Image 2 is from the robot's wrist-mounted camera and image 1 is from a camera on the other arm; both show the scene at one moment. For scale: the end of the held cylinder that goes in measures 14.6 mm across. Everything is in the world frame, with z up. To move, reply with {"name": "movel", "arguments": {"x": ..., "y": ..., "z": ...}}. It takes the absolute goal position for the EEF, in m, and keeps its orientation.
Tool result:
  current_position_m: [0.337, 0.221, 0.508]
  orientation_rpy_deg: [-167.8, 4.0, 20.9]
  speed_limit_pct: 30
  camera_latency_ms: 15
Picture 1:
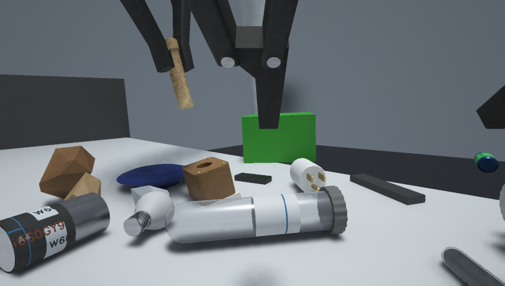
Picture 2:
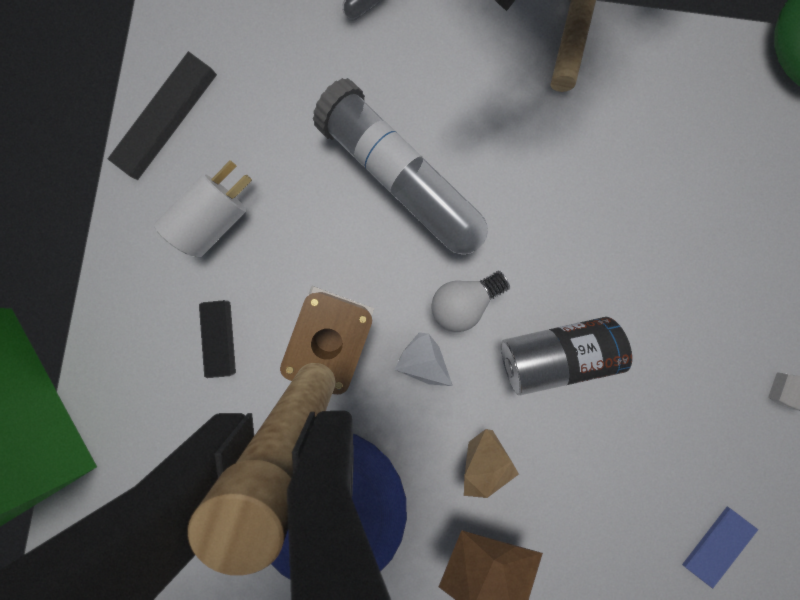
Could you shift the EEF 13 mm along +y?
{"name": "movel", "arguments": {"x": 0.337, "y": 0.234, "z": 0.508}}
